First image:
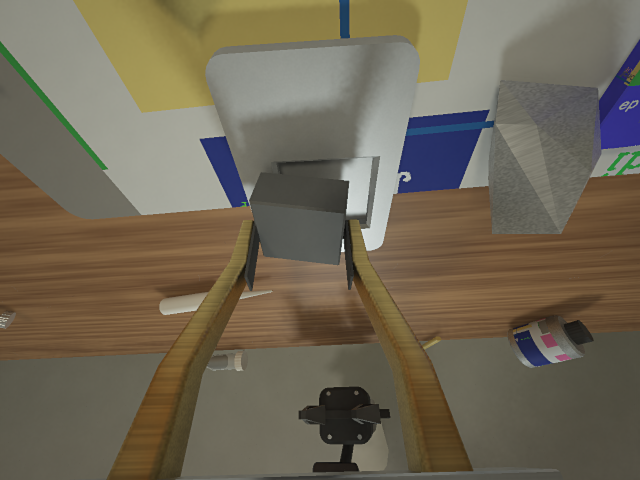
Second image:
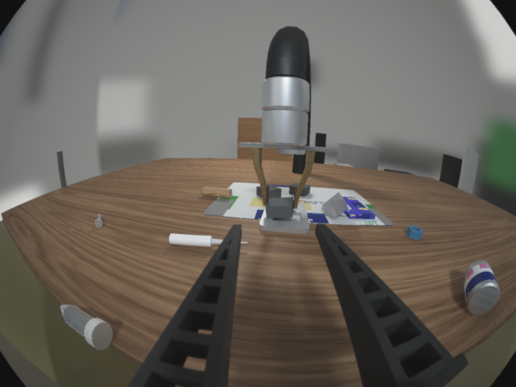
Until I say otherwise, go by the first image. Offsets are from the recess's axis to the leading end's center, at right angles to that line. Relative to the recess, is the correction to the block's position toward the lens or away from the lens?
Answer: Toward the lens

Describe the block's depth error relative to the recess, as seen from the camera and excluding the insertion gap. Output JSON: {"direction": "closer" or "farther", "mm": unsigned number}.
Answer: {"direction": "farther", "mm": 1.6}

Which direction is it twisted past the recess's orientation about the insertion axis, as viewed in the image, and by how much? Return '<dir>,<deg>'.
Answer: clockwise,3.8

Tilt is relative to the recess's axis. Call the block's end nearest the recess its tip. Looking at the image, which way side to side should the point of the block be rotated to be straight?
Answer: Left

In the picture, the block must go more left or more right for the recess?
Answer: More right

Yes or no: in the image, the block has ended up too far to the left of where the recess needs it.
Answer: Yes
